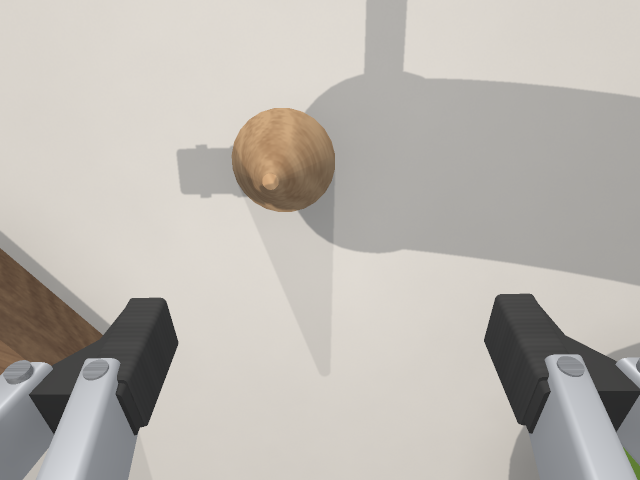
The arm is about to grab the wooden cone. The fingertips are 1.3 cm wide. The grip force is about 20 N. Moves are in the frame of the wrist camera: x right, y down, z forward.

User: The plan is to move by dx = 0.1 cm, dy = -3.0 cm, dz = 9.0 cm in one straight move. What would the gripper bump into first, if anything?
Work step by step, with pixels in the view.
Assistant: Path of the gripper's tip: (329, 320) to (328, 216)
Height above the table: 8.5 cm to -1.0 cm
After 8.3 cm, a finger hits the table at (434, 237).
Answer: The table
